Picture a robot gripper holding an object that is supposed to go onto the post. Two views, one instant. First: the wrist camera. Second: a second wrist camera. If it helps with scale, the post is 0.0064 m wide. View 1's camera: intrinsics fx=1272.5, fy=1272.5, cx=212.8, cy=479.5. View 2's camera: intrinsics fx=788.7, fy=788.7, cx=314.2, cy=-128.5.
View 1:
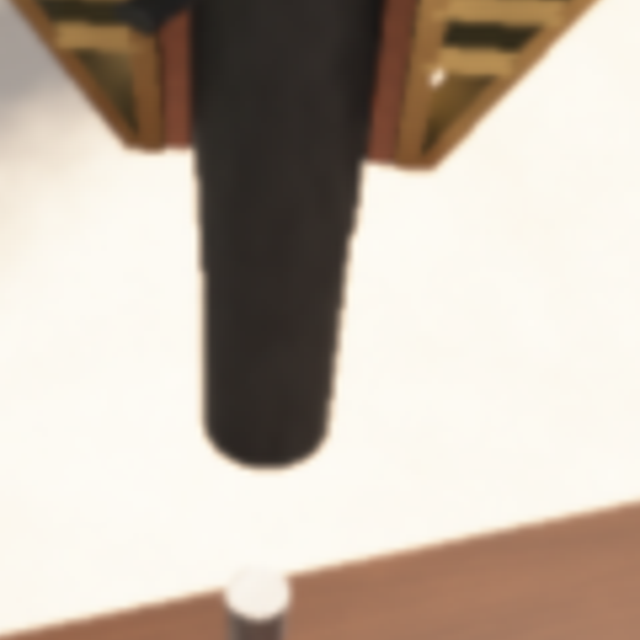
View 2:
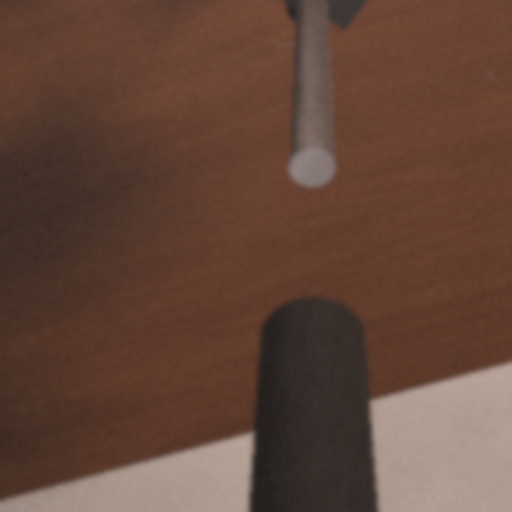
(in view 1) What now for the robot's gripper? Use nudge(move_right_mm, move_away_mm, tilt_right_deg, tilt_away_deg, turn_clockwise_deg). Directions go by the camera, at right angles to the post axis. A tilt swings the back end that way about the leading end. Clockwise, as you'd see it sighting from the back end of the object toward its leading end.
nudge(0.0, 0.0, 0, 0, 0)
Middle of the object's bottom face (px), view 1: (265, 422)
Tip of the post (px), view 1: (257, 590)
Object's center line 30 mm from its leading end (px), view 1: (280, 138)
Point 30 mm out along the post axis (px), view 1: (267, 401)
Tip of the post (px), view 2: (312, 167)
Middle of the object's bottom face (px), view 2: (312, 336)
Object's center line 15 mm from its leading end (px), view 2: (313, 482)
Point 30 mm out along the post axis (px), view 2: (312, 359)
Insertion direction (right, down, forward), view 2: [0.00, -0.30, 0.95]
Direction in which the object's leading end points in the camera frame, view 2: [0.00, -0.30, 0.95]
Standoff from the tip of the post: 27.2 mm
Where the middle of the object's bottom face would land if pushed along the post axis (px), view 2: (312, 167)
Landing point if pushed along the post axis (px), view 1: (257, 590)
